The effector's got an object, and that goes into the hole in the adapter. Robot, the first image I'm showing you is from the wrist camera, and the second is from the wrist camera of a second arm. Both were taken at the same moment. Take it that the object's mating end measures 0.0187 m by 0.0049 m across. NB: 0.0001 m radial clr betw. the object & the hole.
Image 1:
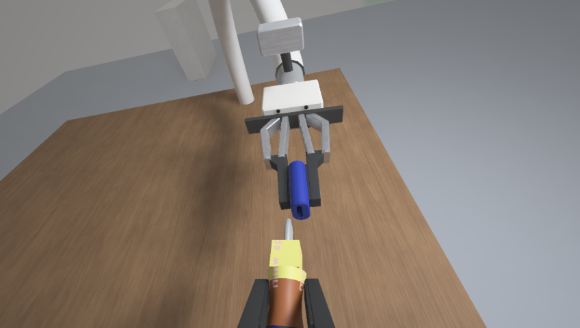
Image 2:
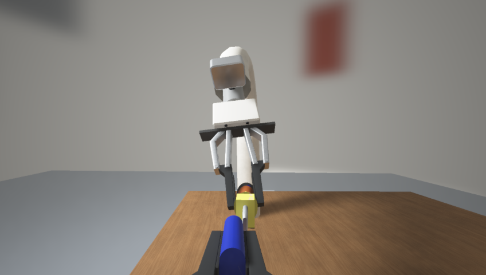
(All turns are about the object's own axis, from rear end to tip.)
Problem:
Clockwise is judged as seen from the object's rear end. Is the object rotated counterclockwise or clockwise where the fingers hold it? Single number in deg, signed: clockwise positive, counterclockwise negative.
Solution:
-6
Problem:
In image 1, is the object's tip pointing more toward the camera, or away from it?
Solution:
away
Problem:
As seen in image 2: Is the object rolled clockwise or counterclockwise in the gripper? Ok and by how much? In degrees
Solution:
clockwise, 6°
